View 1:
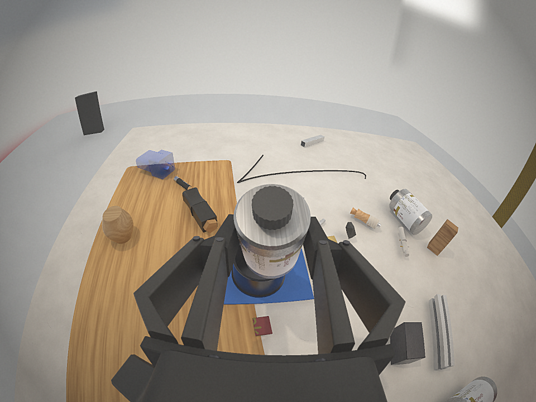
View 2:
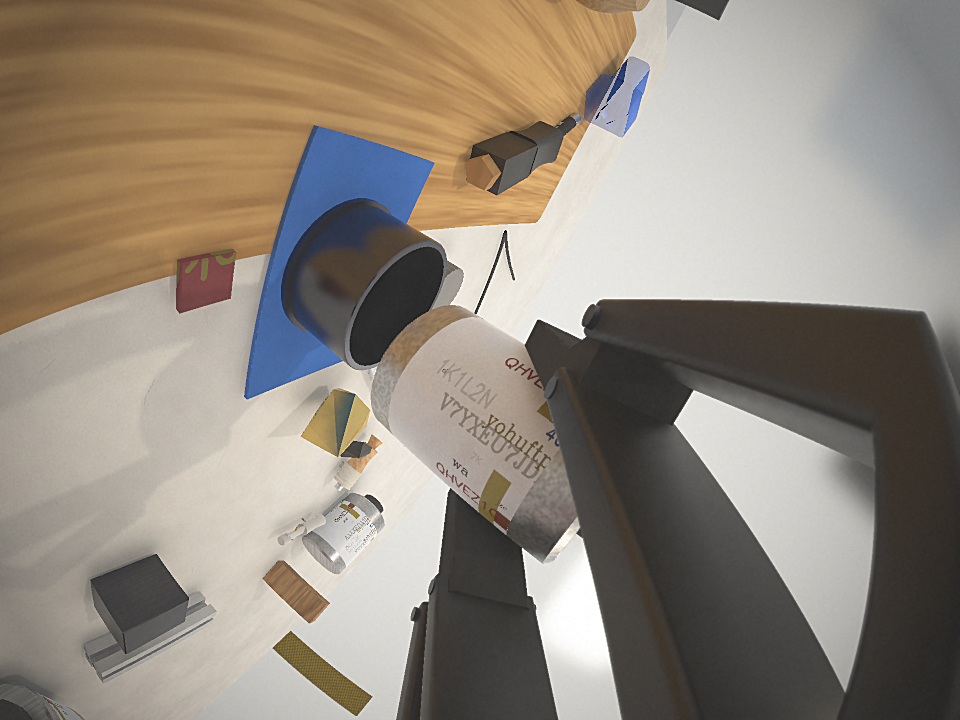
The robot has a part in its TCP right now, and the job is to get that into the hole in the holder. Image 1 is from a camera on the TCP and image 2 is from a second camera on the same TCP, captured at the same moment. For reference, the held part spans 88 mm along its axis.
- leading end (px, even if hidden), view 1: (271, 253)
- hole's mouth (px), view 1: (260, 256)
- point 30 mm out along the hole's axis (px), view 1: (263, 240)
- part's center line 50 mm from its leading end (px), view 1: (271, 230)
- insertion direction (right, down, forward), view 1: [-0.11, 0.75, 0.65]
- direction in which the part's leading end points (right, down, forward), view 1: [0.00, 0.56, 0.83]
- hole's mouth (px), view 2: (399, 308)
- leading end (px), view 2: (425, 367)
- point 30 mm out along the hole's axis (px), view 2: (458, 349)
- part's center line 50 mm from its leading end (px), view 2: (534, 449)
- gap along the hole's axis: 26.1 mm
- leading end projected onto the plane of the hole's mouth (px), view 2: (373, 328)
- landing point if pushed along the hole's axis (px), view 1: (268, 267)
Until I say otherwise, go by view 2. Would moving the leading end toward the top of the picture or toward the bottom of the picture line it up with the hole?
up
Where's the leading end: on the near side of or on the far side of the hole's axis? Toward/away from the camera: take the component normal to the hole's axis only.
near side
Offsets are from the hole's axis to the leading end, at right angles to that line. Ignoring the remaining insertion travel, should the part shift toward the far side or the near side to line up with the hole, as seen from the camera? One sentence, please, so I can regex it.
It should shift toward the far side.
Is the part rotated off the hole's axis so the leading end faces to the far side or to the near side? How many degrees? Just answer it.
far side, 16°
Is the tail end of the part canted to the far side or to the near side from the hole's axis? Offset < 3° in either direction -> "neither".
near side
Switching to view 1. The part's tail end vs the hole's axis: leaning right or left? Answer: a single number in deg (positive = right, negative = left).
-4
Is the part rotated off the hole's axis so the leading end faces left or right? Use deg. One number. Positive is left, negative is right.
-4
